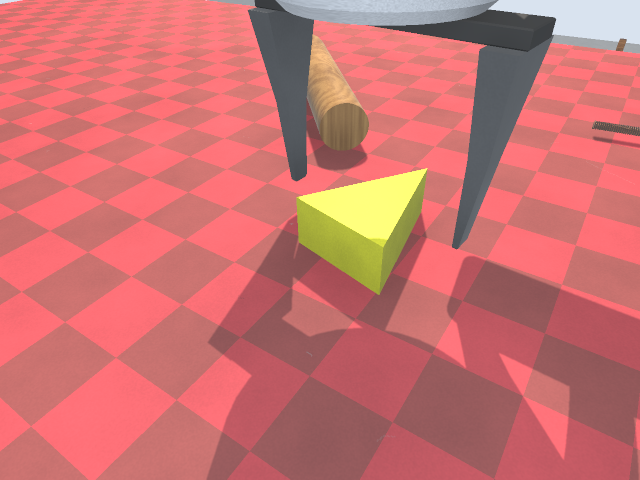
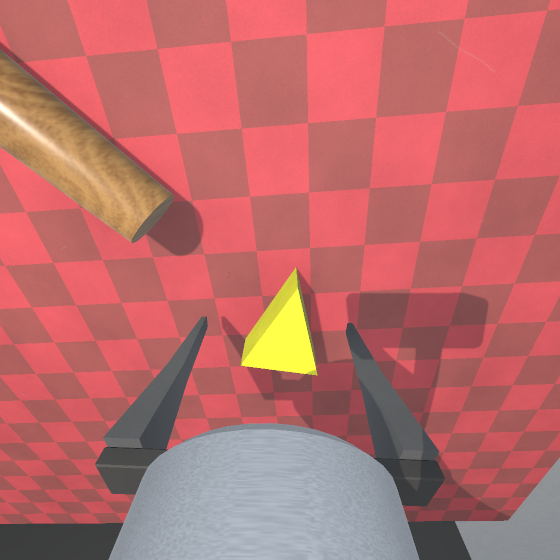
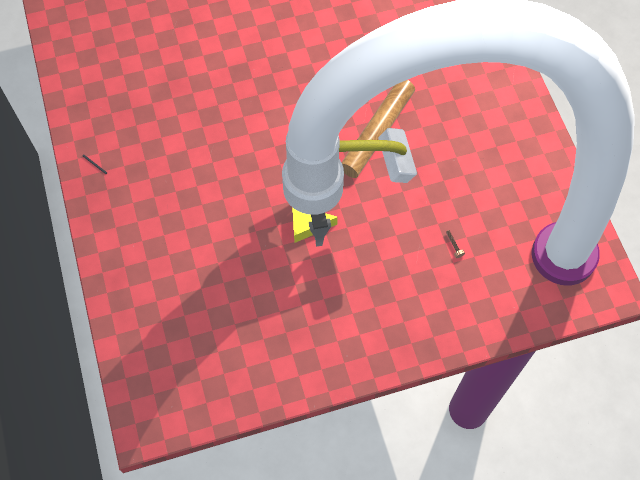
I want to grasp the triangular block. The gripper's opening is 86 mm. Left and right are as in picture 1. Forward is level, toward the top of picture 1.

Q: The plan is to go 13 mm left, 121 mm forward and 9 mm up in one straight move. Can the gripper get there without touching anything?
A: No.
